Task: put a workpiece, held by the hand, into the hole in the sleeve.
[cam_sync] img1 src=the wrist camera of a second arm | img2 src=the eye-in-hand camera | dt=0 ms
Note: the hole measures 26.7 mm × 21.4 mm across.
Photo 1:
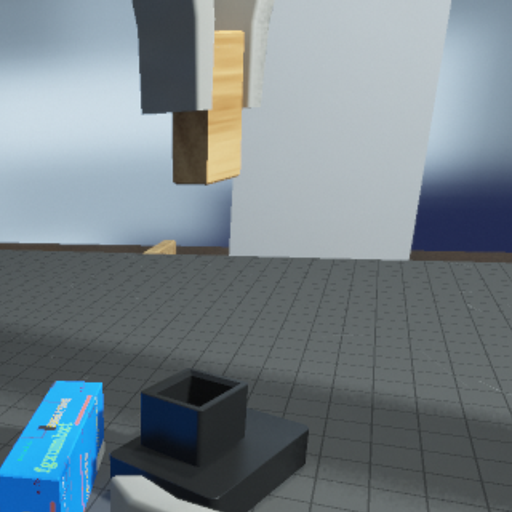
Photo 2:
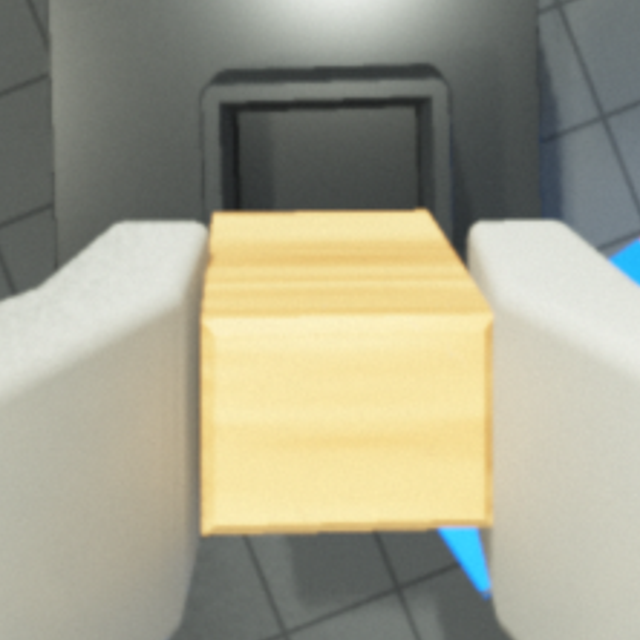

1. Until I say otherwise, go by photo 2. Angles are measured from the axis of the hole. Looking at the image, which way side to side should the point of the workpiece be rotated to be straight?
Right
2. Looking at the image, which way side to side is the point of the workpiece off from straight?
Left
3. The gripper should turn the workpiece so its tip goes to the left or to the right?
So the tip goes to the right.
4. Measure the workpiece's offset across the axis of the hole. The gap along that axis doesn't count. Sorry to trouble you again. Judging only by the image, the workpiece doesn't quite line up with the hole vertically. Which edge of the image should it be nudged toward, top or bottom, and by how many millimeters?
Bottom, 2.4 mm
